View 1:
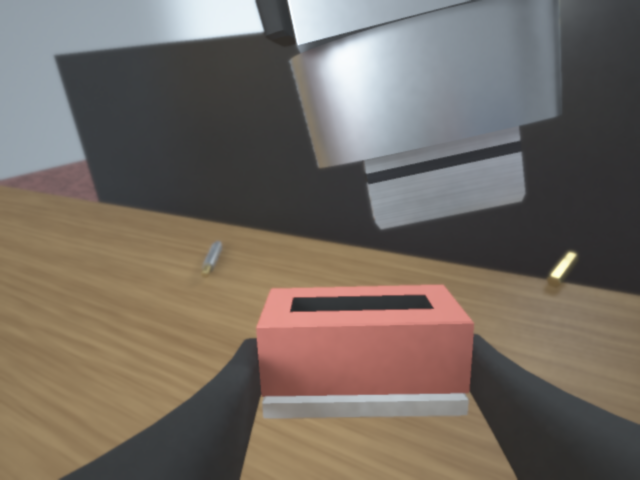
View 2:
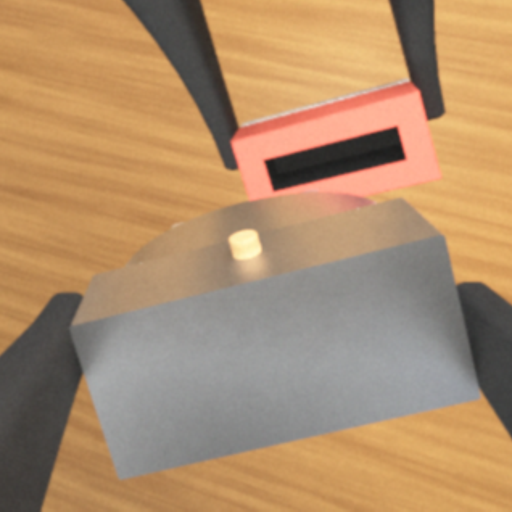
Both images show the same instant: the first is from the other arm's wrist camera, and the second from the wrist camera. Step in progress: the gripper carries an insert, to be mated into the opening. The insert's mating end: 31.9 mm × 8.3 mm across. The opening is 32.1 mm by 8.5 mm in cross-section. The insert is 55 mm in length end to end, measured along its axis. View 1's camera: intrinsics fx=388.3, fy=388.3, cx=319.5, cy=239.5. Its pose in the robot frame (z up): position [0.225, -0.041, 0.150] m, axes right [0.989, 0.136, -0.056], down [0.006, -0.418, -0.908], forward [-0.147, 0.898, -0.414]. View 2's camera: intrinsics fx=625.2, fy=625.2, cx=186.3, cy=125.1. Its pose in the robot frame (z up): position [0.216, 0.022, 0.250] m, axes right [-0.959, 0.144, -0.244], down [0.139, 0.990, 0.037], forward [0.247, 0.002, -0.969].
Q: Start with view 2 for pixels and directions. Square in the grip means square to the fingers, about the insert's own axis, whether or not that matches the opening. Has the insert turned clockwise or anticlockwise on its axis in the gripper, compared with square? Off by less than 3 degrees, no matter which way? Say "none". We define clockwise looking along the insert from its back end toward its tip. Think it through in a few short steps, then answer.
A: Across its tip, its midline runs from (180, 240) to (316, 206)
Square in the fingers, that would run from (178, 225) to (318, 221)
So it's rolled about 13° anticlockwise
=> anticlockwise
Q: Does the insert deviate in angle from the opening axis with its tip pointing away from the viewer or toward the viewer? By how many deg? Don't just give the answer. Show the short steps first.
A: Tip at (248, 223)
50 mm back along its center line: (270, 342)
If it were straight, that would be at (204, 352)
The difference has a component of 21.9 px toward the viewer
At about 6.45 px/mm, that's 21.9 / 6.45 = 3.4 mm
Its back end leans asin(3.4 / 50) = 4° that way, so its tip points away from the viewer
=> away, 4 degrees
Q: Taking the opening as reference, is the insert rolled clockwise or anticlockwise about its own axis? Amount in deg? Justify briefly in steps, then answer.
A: Across its tip, its midline runs from (180, 240) to (316, 206)
Matched to the opening, that would run from (181, 243) to (316, 203)
So it's rolled about 2° clockwise
=> clockwise, 2 degrees
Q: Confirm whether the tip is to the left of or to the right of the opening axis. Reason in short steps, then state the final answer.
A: Tip at (248, 223), opening at (333, 159)
Gap along the axis ≈ 20.1 mm
Pushed straight in, it lands at (258, 194)
Its miss has a component of 68.3 px to the left
Scale that way ≈ 4.21 px/mm
Offset = 68.3 / 4.21 = 16.2 mm
=> left
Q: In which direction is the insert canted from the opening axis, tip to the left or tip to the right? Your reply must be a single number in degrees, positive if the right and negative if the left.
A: -10
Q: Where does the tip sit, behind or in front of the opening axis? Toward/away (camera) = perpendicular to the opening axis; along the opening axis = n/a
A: behind
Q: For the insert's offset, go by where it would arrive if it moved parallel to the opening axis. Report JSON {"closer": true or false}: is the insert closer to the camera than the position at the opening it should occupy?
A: {"closer": false}
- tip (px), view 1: (445, 212)
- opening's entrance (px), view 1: (360, 302)
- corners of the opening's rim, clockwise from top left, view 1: (292, 297), (425, 294), (434, 309), (289, 312)
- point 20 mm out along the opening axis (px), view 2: (334, 185)
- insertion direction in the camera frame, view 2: [0.22, -0.21, 0.95]
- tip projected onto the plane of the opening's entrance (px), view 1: (441, 294)
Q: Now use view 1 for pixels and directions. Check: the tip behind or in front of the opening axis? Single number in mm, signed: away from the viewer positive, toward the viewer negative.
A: 7.5
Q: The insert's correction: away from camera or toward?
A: Toward the camera.
